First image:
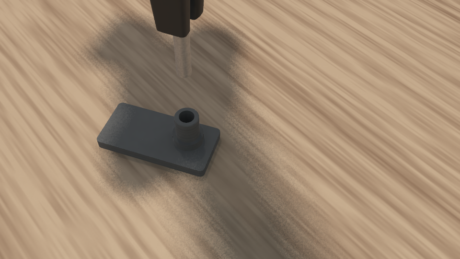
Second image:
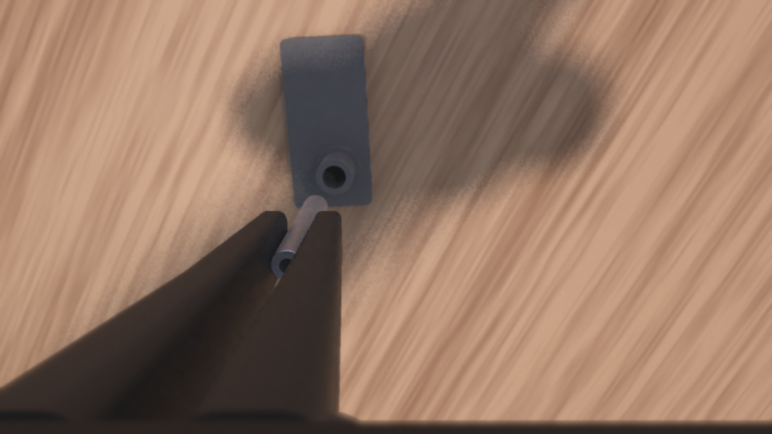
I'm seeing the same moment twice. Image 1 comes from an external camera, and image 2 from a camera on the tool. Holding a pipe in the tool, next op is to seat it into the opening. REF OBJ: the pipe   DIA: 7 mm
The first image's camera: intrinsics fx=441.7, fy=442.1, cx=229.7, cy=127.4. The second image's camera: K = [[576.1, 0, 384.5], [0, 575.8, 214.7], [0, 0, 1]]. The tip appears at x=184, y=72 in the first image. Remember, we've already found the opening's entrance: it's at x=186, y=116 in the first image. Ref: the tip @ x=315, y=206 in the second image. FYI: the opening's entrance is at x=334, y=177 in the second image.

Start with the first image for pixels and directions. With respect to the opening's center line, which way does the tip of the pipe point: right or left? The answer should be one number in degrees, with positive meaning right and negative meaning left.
0
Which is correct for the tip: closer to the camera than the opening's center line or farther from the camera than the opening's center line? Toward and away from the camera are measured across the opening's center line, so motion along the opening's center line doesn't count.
closer
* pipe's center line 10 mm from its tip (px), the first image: x=182, y=56
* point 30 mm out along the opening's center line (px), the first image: x=183, y=76
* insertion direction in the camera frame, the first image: [-0.03, 0.62, 0.79]
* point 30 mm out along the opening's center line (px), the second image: x=325, y=196
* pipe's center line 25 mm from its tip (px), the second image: x=304, y=230
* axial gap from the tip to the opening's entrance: 35.5 mm
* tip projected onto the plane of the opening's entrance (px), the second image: x=327, y=182
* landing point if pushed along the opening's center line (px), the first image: x=187, y=120
